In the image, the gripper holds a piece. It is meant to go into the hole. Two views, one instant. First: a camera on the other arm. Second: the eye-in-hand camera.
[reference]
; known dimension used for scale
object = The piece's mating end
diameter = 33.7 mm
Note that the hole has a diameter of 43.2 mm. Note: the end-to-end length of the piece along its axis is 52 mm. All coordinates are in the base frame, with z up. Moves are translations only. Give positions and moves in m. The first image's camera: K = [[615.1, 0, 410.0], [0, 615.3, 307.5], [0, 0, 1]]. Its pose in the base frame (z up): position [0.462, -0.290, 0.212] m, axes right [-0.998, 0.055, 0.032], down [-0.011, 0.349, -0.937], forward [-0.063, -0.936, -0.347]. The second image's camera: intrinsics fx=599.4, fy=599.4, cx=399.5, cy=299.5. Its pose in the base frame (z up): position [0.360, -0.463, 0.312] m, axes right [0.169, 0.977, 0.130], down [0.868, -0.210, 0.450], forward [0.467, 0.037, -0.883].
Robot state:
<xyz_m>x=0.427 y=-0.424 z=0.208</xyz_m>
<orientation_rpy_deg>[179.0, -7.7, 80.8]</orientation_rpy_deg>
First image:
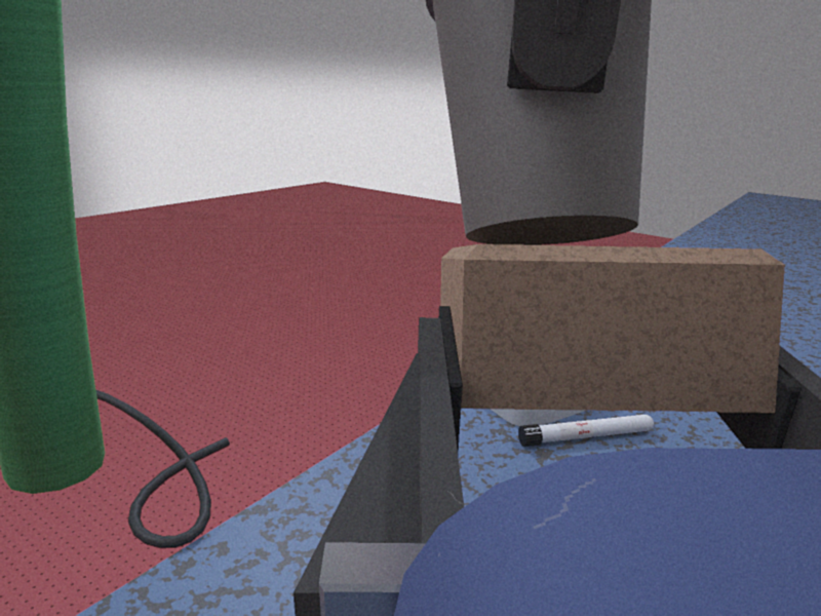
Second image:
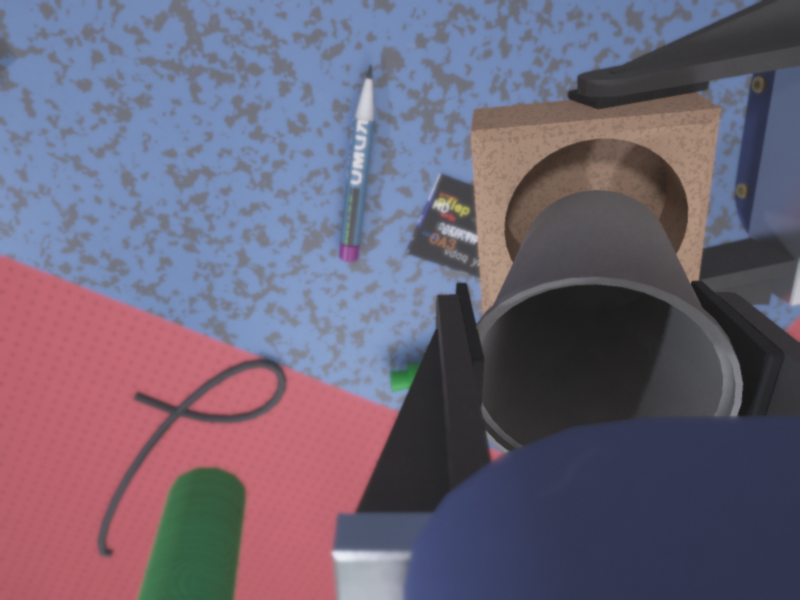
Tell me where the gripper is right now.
x=0.427 y=-0.424 z=0.208
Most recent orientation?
[179.0, -7.7, 80.8]
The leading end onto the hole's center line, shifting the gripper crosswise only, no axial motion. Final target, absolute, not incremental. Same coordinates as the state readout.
x=0.421 y=-0.423 z=0.208
